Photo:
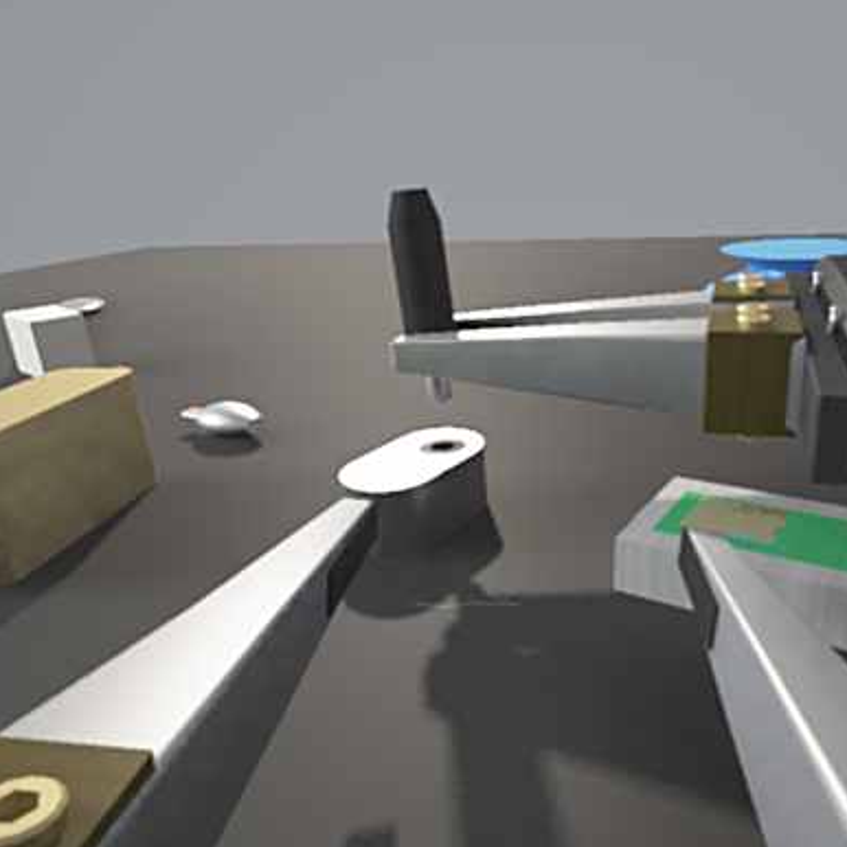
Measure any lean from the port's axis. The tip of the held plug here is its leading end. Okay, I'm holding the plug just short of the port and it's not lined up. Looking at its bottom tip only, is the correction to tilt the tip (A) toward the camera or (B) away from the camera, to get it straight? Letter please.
B

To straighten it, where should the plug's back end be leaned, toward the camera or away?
It should be leaned toward the camera.

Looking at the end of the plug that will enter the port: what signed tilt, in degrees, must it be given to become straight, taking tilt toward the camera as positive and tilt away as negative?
-5°

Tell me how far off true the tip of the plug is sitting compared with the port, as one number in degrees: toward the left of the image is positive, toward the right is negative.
-3°

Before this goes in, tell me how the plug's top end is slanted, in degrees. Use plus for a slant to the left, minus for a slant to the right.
+3°

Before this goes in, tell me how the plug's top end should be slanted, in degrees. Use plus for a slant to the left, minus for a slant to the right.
-3°
